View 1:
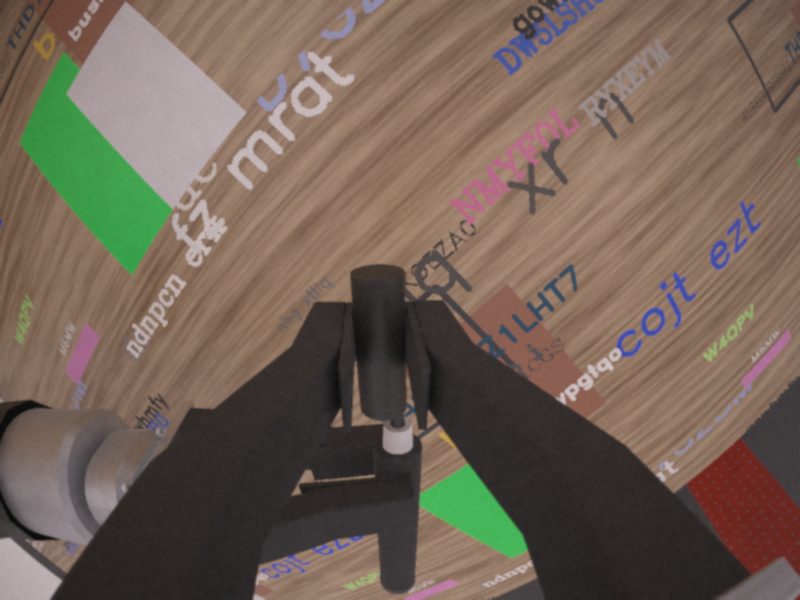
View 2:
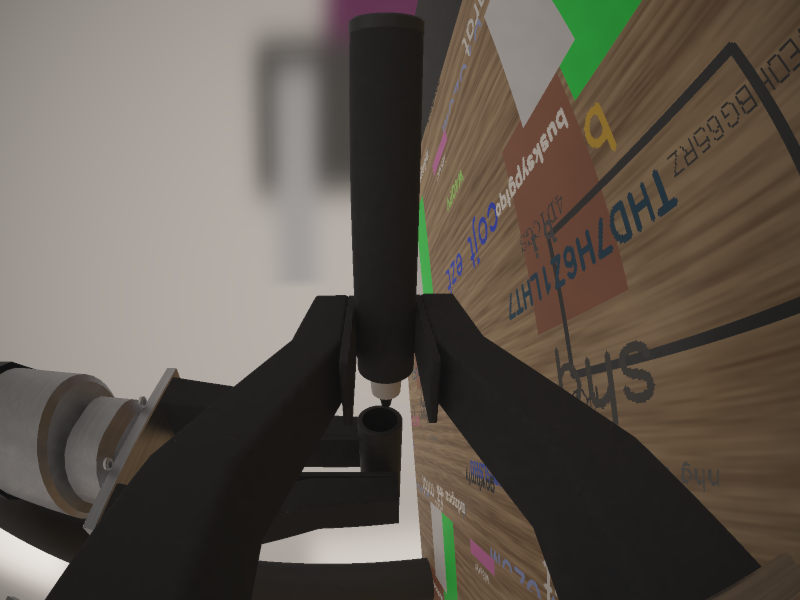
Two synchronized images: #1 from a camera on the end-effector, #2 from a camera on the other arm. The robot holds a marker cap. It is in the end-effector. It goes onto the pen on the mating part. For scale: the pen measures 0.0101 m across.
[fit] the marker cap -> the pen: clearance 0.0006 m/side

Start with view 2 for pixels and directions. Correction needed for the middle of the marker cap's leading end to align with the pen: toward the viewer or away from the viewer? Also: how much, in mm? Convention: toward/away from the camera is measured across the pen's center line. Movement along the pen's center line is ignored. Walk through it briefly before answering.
View 2: leading end at (379, 419), pen at (386, 404)
View 1: leading end at (383, 407), pen at (397, 408)
Let g be the gap along the axis, d the offset away from view 2's camera, and s the offset to the right in view 2
s ≈ -2.1 mm
In view 2 it looks 5.0 mm out along the axis: 0.73 g - 0.68 d - 0.01 s = 5.0
In view 1 it looks -4.3 mm across the axis (right is positive): 1.0 d - 0.09 s = -4.3
Solving: g = 2.6 mm, d = -4.5 mm
Answer: away, 4.5 mm

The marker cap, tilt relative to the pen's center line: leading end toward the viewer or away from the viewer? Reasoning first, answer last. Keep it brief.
Leading end at (379, 419)
20 mm back along its center line: (380, 460)
If it were straight, that would be at (381, 458)
The difference has a component of 1.2 px toward the viewer
At about 2.16 px/mm, that's 1.2 / 2.16 = 0.6 mm
Its tail end leans asin(0.6 / 20) = 2° that way, so its leading end points away from the viewer
Answer: away
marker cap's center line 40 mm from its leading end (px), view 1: (377, 284)
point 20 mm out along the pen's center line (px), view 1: (397, 353)
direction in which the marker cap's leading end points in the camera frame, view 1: [0.02, 0.93, 0.36]
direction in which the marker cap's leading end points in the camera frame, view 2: [0.03, -0.90, -0.44]
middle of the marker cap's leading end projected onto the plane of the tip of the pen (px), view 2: (379, 413)
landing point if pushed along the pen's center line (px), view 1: (383, 413)
